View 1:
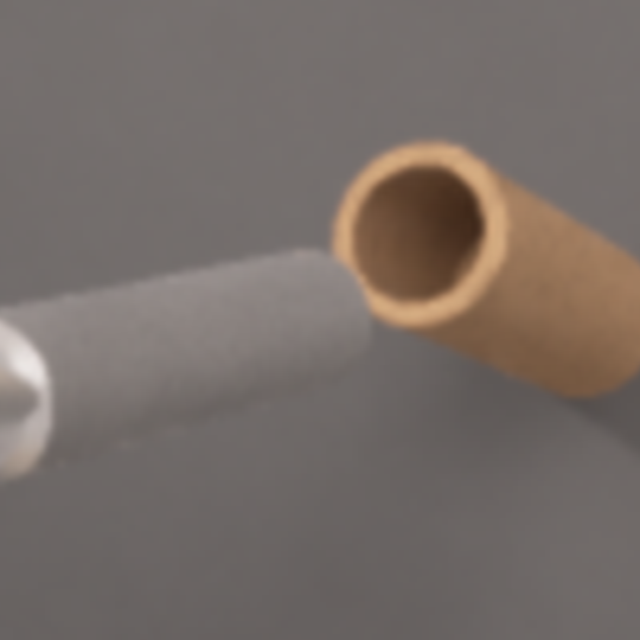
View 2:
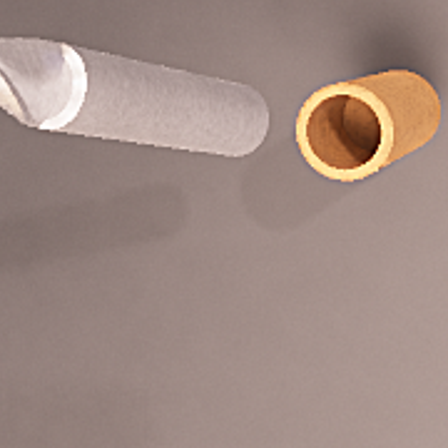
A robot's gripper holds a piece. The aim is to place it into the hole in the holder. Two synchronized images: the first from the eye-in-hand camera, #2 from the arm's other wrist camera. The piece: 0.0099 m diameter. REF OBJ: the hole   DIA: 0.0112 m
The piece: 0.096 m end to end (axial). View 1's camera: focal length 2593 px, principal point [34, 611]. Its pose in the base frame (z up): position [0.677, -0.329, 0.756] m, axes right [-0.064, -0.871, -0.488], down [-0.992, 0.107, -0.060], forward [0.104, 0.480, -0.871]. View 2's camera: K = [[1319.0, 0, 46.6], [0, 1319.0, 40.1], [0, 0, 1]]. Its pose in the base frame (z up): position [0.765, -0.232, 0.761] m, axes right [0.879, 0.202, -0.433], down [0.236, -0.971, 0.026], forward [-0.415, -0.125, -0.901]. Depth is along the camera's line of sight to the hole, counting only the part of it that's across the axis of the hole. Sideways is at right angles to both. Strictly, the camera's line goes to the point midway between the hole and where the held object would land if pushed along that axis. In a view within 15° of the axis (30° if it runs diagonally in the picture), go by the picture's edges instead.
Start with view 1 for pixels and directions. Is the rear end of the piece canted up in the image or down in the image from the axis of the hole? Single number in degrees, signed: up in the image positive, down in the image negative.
-16
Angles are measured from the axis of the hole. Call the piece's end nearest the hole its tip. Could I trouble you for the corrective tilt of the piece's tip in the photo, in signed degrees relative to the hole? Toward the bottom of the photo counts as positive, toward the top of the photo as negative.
+16°
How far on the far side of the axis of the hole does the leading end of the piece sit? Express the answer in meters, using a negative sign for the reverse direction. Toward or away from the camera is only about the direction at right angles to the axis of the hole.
-0.0047
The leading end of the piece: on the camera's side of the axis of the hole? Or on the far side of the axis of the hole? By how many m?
camera's side, 0.0047 m
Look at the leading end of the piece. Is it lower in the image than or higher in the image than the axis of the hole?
lower
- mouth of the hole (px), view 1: [417, 233]
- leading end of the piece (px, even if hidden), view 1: [315, 318]
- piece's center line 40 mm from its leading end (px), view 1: [3, 395]
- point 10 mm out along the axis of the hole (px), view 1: [369, 208]
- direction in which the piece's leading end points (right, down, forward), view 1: [0.55, -0.21, 0.81]
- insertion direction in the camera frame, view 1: [0.49, 0.06, 0.87]
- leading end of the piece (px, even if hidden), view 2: [240, 120]
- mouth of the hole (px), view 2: [343, 132]
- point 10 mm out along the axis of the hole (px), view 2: [327, 138]
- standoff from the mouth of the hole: 0.0205 m
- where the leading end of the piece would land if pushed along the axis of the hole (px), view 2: [280, 109]
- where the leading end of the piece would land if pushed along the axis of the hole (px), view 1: [418, 359]
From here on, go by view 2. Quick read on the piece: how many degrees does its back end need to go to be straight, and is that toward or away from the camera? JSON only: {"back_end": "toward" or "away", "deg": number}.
{"back_end": "toward", "deg": 9}
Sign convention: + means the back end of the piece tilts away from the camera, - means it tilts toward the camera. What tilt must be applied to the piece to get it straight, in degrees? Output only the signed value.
-9
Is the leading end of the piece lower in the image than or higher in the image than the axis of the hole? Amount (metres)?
higher, 0.0060 m
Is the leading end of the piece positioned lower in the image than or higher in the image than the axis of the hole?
higher
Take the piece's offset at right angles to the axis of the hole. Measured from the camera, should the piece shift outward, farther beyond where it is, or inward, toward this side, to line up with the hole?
Inward
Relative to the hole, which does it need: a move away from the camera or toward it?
toward
